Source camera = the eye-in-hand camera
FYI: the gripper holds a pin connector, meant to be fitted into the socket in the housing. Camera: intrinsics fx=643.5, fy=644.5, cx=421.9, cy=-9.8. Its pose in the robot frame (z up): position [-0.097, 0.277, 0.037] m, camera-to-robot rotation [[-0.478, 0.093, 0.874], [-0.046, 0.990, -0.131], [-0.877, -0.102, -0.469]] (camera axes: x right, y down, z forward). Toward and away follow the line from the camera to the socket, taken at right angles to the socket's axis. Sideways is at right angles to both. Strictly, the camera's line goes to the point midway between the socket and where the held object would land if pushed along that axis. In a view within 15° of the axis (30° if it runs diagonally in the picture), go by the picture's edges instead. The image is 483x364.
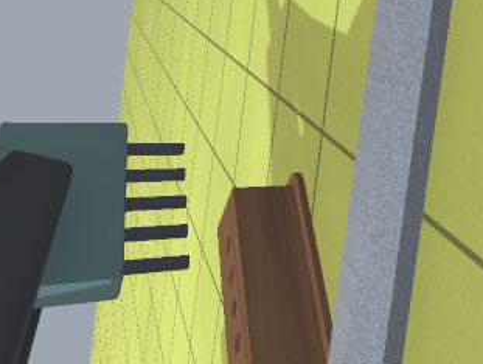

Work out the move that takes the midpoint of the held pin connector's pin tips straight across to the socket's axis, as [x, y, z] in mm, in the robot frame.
[-9.4, 13.7, 0.0]
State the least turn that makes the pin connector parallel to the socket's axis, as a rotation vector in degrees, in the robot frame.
[0, 0, 0]
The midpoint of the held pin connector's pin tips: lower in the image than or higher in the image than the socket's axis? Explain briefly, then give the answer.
Leading end at (185, 201), socket at (233, 306)
Gap along the axis ≈ 6.7 mm
Pushed straight in, it lands at (228, 199)
Its miss has a component of 107.0 px toward the top of the picture
Scale that way ≈ 6.82 px/mm
Offset = 107.0 / 6.82 = 15.7 mm
=> higher
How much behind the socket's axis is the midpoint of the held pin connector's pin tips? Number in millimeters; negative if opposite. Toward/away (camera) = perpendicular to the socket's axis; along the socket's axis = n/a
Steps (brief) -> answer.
Leading end at (185, 201), socket at (233, 306)
Gap along the axis ≈ 6.7 mm
Pushed straight in, it lands at (228, 199)
Its miss has a component of 8.1 px away from the viewer
Scale that way ≈ 1.48 px/mm
Offset = 8.1 / 1.48 = 5.5 mm
=> 5.5
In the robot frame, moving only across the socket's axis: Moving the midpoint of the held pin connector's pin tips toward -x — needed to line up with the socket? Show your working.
Move toward the bottom of the picture ≈ 15.7 mm, along [-0.26, 0.97, 0.00]
Move away from the viewer ≈ -5.5 mm, along [0.97, 0.26, 0.00]
x: 15.7 × -0.26 + -5.5 × 0.97 = -9.4 mm
=> yes
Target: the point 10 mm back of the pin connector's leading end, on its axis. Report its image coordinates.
(117, 204)
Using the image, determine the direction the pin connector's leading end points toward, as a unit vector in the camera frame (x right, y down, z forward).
[0.88, 0.10, 0.47]
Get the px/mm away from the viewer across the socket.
1.6
